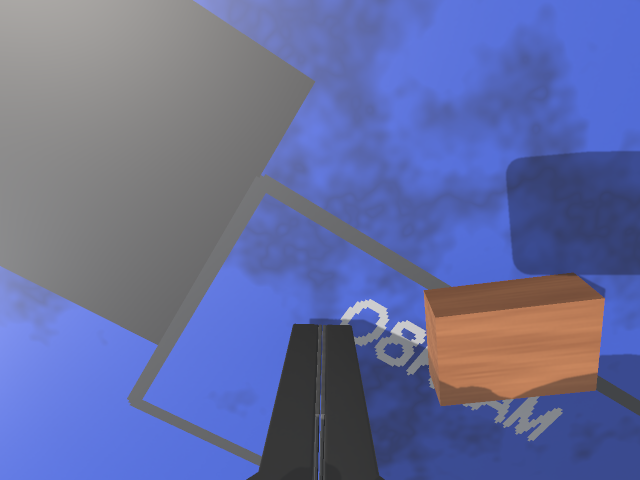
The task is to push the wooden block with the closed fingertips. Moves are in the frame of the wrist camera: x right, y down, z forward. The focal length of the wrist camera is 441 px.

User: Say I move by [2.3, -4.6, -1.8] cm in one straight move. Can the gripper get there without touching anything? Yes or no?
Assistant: Yes

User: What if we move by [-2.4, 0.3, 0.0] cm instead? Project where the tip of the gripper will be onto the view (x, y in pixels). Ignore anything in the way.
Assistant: [215, 374]
